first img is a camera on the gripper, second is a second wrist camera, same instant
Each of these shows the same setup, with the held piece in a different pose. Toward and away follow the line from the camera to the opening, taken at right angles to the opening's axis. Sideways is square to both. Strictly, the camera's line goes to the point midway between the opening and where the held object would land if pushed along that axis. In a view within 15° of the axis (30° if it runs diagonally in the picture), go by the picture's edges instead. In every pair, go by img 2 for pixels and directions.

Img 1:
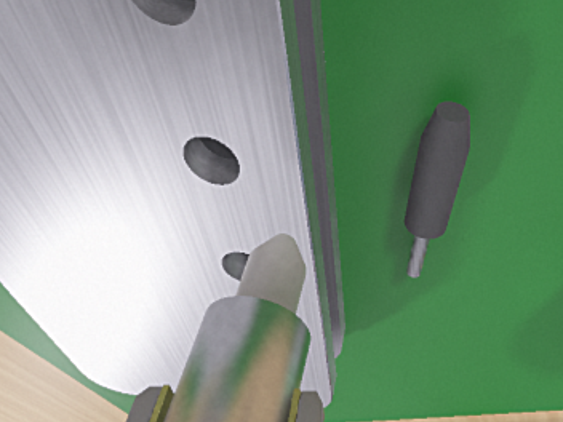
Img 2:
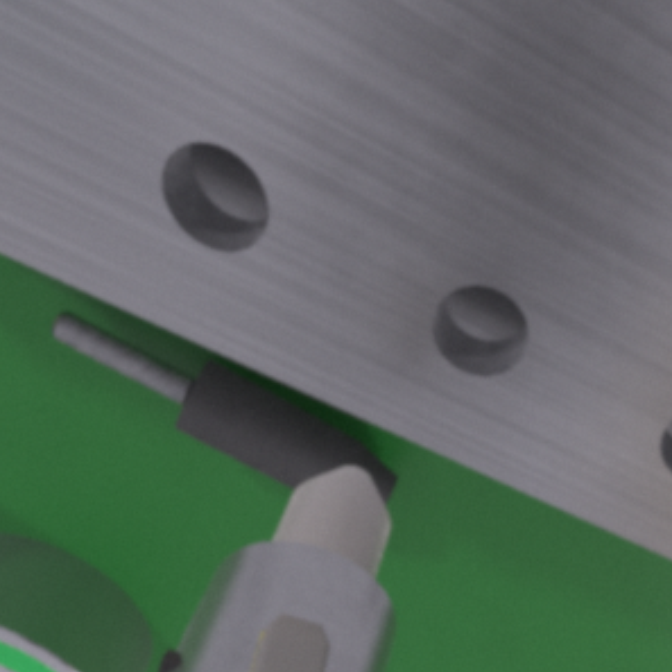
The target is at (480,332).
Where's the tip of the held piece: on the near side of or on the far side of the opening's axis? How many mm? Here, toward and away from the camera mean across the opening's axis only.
Far side, 14.0 mm

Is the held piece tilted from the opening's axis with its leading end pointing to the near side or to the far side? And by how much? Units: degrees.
0 degrees

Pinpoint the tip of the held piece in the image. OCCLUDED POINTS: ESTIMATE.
(353,482)

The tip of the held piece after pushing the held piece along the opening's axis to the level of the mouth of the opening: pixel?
(377,417)

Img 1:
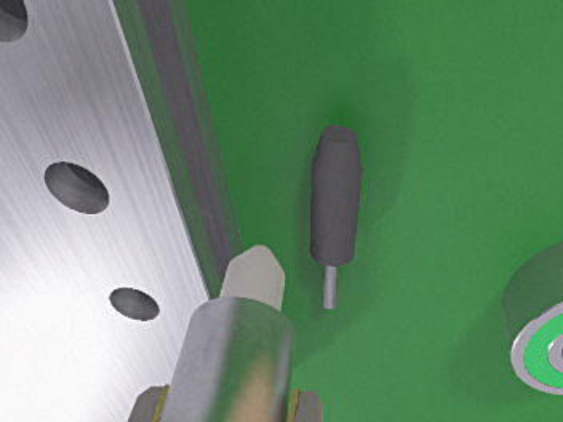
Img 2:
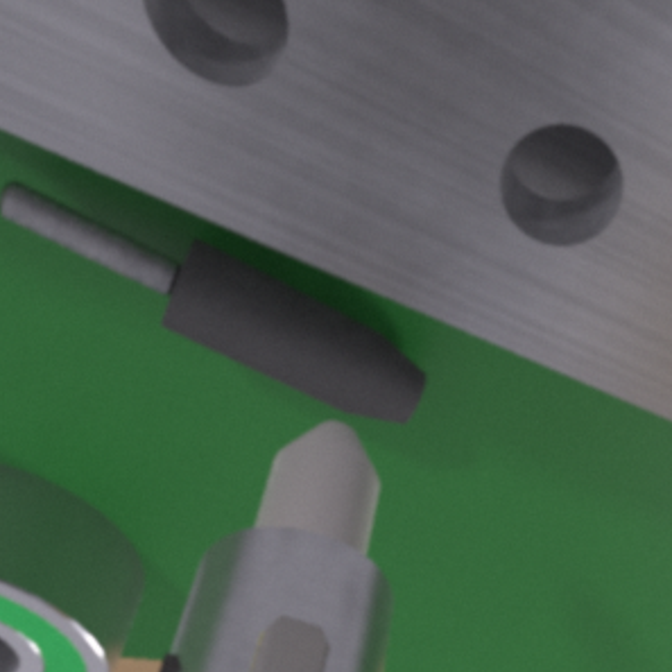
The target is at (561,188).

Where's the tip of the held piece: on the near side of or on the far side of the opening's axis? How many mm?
Far side, 26.6 mm

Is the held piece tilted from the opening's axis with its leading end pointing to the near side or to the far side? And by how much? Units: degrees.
Near side, 2 degrees

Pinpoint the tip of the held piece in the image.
(336,437)

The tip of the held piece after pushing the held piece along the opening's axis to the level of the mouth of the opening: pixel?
(343,410)

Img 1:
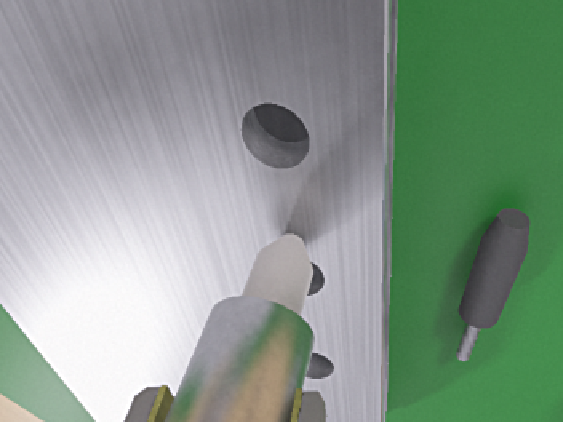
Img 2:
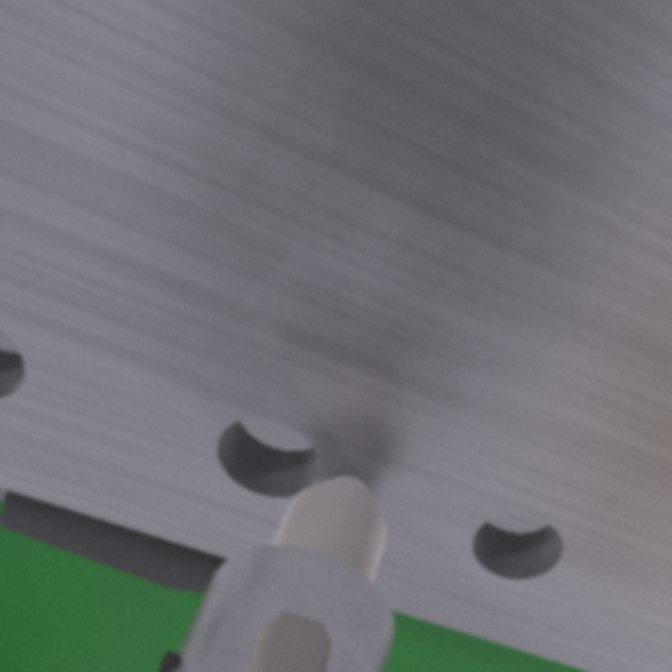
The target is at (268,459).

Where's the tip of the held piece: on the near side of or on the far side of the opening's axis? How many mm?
Far side, 0.7 mm

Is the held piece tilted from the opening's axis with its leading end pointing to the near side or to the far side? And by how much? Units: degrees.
Far side, 4 degrees

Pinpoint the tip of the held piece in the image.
(349,492)

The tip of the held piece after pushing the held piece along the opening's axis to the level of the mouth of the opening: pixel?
(350,489)

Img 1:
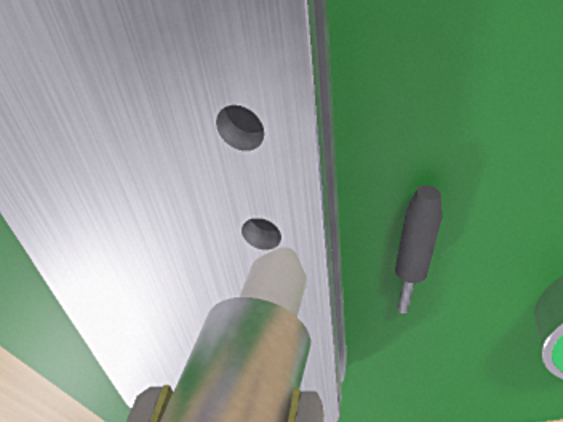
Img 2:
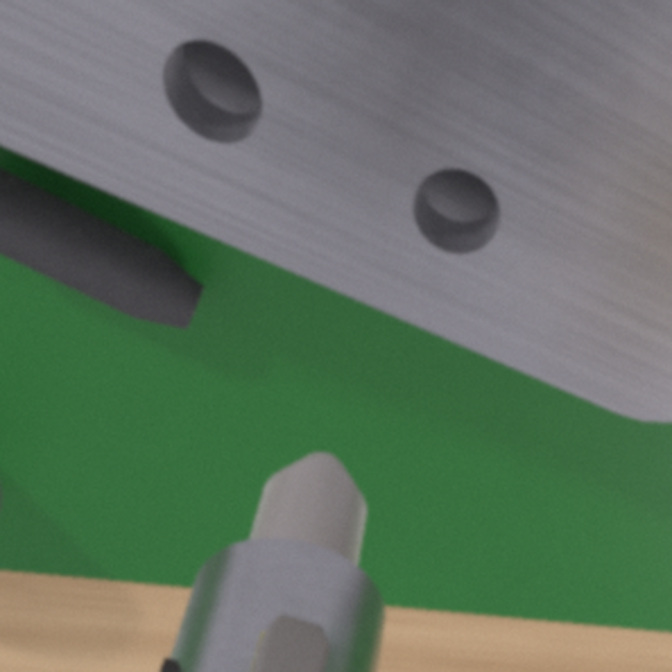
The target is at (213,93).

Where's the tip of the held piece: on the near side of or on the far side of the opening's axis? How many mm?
Far side, 12.5 mm

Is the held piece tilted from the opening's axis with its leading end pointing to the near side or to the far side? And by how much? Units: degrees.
Far side, 3 degrees

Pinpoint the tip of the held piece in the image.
(323,468)

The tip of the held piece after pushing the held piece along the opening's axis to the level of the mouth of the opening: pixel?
(368,292)
